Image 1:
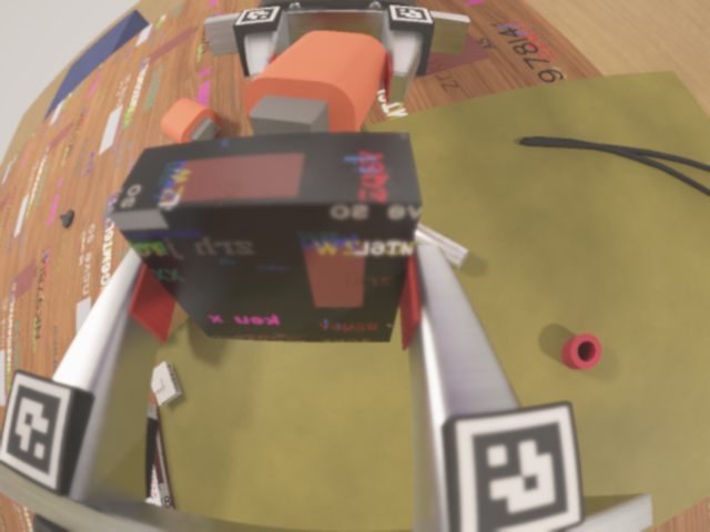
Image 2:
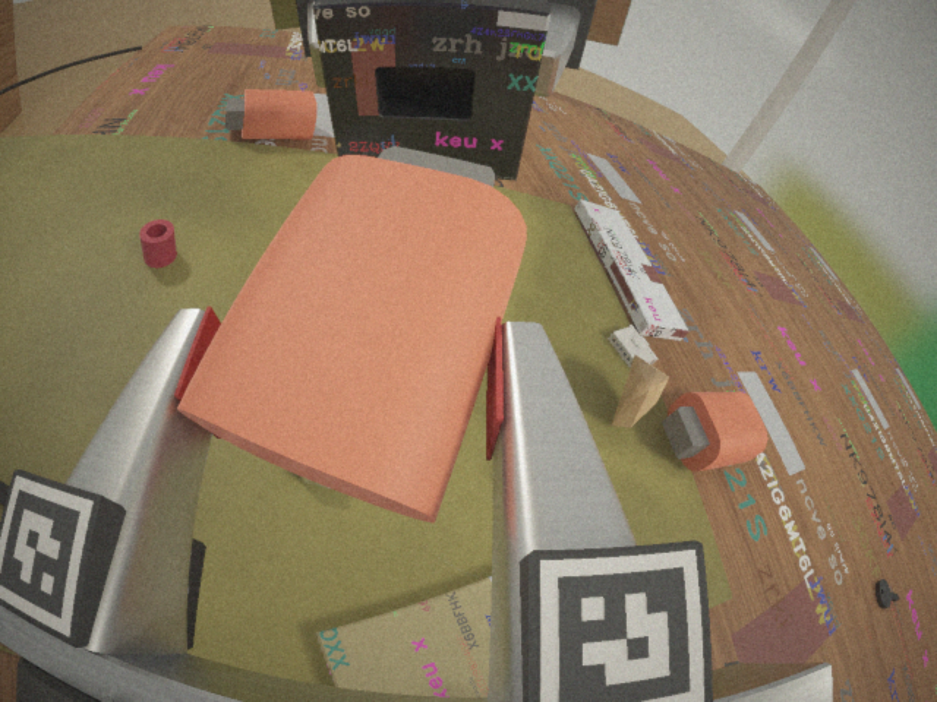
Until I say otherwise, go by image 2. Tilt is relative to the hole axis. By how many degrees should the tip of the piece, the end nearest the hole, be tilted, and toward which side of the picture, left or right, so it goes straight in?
16° to the left
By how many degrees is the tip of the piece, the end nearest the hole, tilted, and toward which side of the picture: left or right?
16° to the right
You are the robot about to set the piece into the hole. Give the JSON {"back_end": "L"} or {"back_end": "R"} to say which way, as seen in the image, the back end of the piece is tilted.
{"back_end": "L"}
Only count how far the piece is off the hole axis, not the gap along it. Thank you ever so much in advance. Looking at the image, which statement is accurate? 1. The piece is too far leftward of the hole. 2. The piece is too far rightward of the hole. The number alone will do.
2
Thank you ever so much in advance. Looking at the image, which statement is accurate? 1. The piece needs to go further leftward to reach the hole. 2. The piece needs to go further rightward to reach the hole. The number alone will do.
1
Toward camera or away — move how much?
1.6 mm away from the camera.
